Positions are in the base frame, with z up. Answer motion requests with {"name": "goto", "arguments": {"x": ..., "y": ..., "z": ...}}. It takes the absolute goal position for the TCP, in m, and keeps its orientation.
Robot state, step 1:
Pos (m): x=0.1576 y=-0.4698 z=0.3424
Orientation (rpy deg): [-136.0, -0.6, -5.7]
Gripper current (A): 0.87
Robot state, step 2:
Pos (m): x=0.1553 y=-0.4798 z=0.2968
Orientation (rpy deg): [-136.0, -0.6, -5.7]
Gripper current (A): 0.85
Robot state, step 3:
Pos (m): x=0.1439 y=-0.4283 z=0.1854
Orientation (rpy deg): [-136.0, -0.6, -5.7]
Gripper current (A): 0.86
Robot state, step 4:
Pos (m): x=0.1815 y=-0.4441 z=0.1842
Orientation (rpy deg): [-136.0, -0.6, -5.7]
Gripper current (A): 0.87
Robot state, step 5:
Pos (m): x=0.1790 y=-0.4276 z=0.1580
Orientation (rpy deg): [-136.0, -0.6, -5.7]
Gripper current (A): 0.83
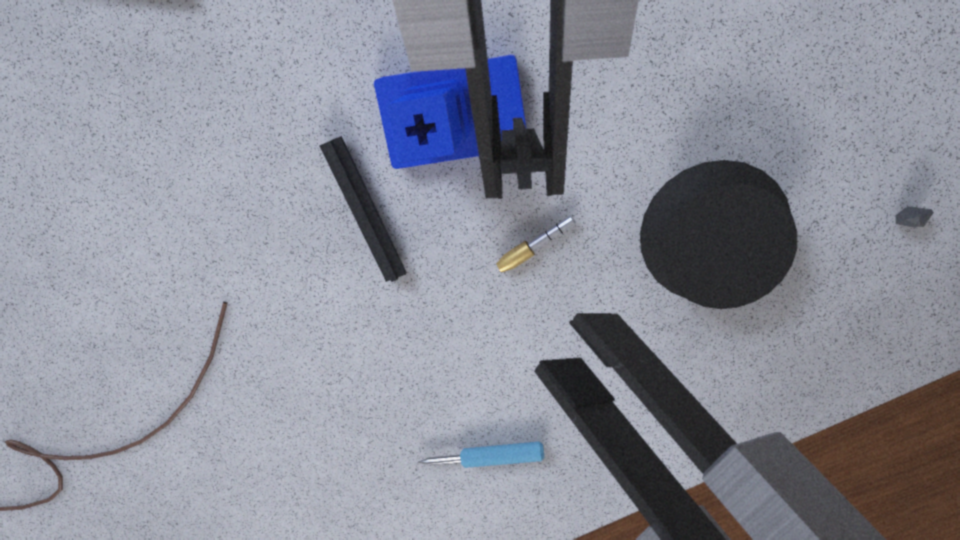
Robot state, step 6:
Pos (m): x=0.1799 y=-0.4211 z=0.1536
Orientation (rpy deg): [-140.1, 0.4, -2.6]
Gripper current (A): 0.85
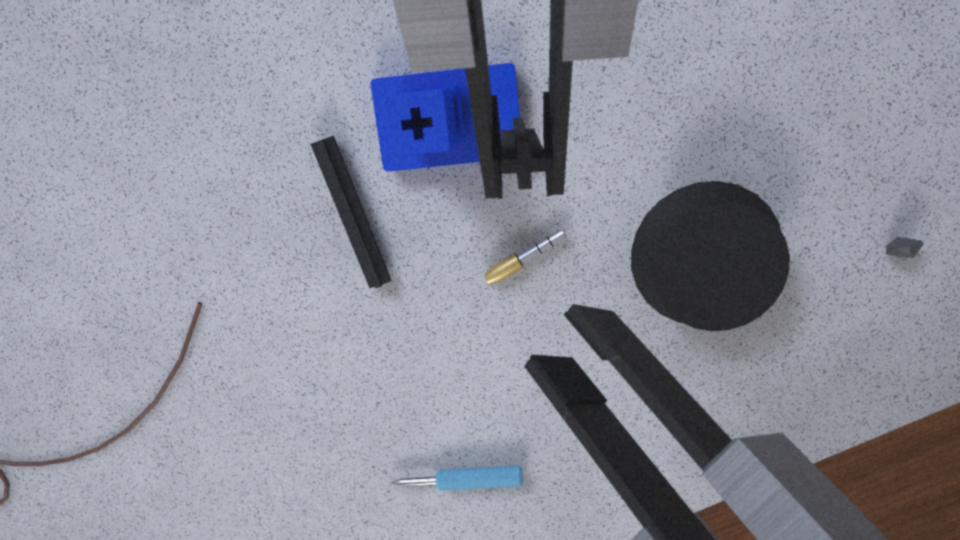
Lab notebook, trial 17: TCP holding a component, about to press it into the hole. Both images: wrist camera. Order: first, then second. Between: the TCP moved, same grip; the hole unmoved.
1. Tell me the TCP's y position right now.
-0.4211
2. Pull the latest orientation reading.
[-140.1, 0.4, -2.6]
